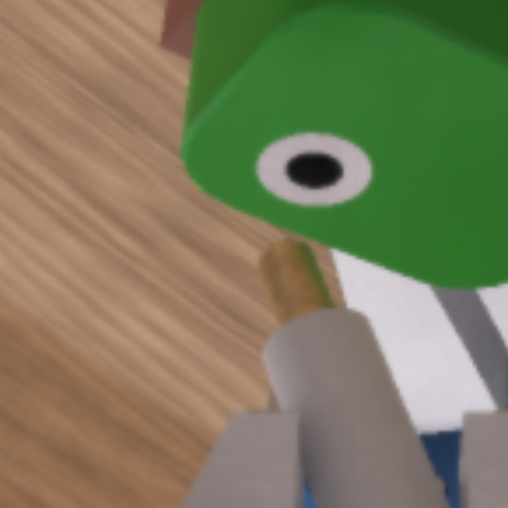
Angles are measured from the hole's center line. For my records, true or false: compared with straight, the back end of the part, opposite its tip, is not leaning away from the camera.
True

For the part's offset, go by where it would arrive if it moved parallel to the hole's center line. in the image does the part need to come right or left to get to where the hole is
right

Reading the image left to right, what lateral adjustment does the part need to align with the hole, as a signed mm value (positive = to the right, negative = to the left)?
+2.7 mm

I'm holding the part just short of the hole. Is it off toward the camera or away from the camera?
It's off toward the camera.

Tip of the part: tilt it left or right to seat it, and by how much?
Right by 19°

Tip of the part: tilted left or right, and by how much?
Left by 19°
